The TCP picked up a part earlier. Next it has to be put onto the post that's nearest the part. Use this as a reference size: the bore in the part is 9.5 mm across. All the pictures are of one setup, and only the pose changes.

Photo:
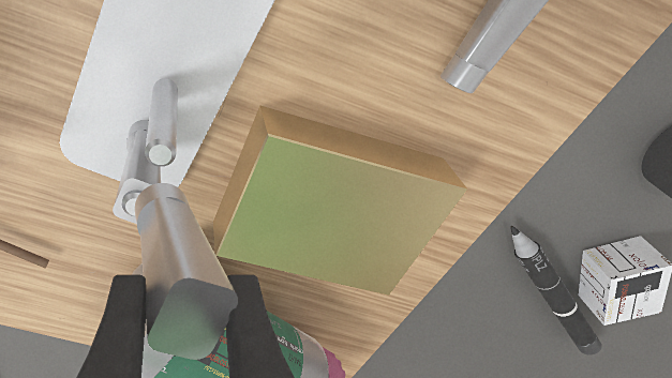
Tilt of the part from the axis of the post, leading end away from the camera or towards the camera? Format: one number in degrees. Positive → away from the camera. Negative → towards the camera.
10
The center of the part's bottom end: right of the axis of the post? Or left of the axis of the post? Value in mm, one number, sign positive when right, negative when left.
1
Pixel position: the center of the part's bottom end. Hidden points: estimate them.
(161, 207)
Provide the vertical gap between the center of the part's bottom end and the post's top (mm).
27

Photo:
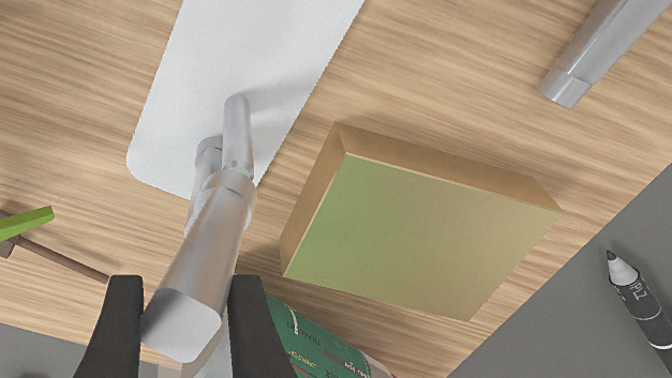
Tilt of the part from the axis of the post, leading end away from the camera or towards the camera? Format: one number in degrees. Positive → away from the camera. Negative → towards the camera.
2
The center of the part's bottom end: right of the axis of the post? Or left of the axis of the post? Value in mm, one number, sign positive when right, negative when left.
-2
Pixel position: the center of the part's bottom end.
(230, 193)
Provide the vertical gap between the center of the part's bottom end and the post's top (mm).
18

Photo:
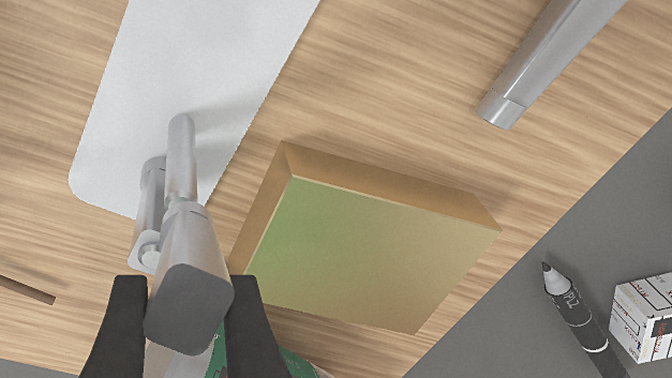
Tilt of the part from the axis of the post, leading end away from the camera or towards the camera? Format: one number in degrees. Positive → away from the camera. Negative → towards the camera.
18
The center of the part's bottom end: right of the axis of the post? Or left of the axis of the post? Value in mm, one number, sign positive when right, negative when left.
2
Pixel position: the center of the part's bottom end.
(187, 226)
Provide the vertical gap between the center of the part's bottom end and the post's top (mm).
9
